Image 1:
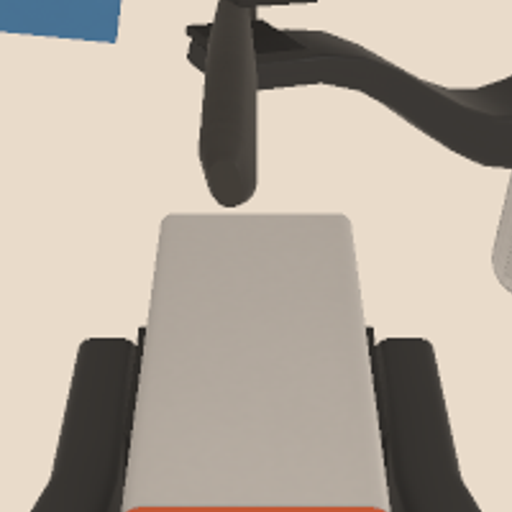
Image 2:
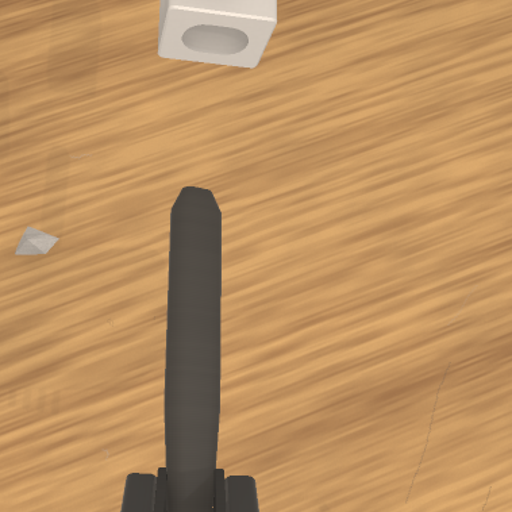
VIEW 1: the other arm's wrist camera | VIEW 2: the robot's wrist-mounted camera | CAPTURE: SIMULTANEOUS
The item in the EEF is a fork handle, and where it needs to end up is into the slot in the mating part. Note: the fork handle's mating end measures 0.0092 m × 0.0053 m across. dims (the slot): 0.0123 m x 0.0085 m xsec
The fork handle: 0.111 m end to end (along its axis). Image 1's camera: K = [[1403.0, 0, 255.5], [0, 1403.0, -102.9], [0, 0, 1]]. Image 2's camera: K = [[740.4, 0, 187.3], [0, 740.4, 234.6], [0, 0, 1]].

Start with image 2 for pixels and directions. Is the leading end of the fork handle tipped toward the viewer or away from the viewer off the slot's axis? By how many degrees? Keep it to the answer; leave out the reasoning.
0.0°

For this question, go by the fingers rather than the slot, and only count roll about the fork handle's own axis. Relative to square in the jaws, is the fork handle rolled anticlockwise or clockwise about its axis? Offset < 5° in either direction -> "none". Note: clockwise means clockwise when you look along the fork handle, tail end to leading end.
Clockwise
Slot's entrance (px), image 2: (215, 40)
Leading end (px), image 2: (196, 191)
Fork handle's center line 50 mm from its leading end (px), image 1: (234, 21)
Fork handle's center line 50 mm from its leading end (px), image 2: (190, 497)
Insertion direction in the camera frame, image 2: [0.02, -0.94, 0.35]
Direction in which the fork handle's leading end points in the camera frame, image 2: [0.02, -0.94, 0.35]

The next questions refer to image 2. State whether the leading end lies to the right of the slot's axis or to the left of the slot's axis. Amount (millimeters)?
Left, 2.8 mm

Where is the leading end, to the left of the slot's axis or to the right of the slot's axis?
Left
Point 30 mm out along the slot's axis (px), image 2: (213, 189)
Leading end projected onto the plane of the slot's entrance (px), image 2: (199, 48)

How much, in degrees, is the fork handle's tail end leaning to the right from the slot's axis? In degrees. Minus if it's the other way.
0.0

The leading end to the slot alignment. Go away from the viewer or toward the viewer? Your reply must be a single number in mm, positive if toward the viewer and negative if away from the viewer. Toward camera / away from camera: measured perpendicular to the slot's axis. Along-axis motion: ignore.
2.6

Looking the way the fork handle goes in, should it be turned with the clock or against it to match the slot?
Against it

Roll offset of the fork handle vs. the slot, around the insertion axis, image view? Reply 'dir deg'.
cw 14.8
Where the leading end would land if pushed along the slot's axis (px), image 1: (219, 341)
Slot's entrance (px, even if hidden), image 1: (255, 317)
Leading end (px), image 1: (226, 184)
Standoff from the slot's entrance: 29.3 mm

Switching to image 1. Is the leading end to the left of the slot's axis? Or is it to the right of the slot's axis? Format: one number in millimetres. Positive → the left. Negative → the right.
3.0
